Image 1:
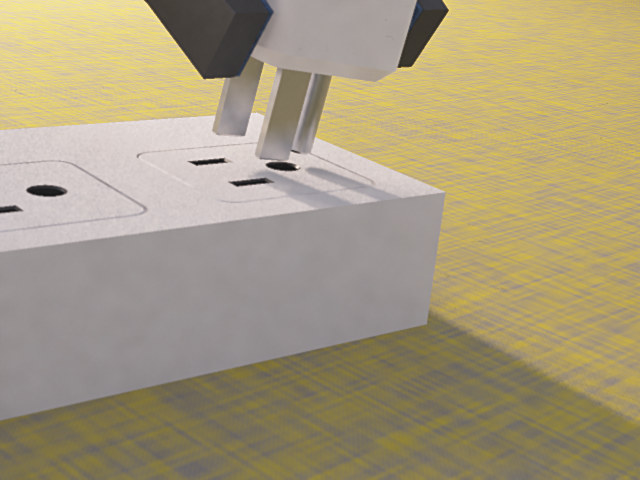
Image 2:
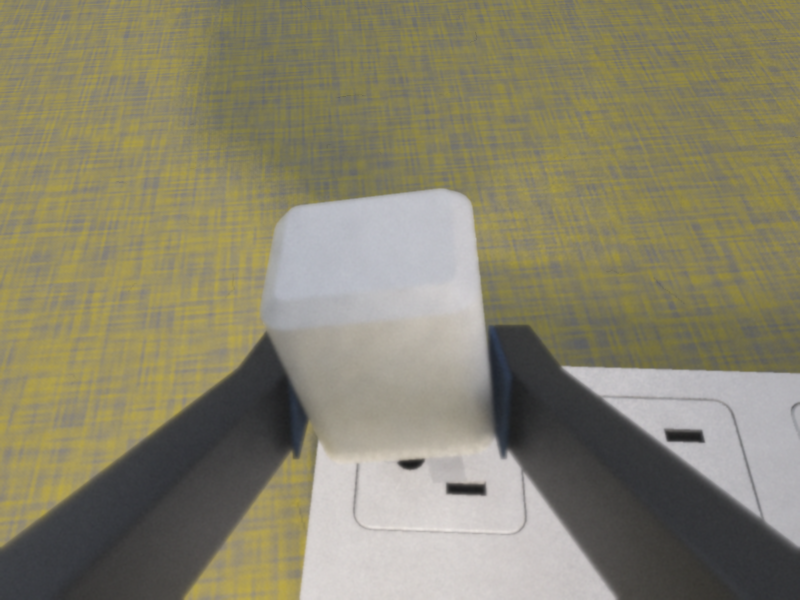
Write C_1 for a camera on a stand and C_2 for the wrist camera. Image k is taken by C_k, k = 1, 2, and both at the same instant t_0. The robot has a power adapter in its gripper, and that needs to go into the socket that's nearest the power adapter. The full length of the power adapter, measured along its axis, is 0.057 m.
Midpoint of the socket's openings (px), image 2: (439, 456)

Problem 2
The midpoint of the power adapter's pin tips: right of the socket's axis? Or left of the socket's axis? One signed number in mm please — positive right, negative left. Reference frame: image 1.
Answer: 2.6

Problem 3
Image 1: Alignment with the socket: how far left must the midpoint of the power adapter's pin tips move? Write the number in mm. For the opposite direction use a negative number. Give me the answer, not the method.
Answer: 2.6
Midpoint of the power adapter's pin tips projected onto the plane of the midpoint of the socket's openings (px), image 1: (270, 166)

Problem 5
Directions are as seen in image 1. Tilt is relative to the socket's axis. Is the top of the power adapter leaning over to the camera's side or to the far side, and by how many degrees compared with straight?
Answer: To the far side, 2 degrees.

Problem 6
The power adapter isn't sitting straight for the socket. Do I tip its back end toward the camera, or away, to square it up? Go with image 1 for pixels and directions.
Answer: Toward
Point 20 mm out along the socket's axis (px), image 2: (444, 407)
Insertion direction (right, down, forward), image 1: [-0.10, 0.94, 0.32]
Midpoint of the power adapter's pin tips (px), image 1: (272, 149)
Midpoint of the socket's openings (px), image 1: (255, 169)
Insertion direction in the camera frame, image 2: [0.00, 0.61, 0.79]
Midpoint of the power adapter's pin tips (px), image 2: (422, 451)
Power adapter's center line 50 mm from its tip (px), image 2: (375, 277)
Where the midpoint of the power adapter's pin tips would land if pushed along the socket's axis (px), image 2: (421, 458)

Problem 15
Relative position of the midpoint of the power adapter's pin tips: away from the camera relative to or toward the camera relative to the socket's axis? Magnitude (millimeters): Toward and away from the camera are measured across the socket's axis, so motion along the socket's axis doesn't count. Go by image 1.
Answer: Away, 2.5 mm

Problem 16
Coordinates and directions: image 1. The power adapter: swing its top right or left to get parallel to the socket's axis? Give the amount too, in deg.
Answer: Left, 9°

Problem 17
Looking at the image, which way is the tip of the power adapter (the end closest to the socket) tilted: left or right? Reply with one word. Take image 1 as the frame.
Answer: left
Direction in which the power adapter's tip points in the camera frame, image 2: [0.16, 0.66, 0.74]
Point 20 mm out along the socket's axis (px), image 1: (265, 54)
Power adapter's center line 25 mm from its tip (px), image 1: (309, 8)
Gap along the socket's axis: 3.1 mm
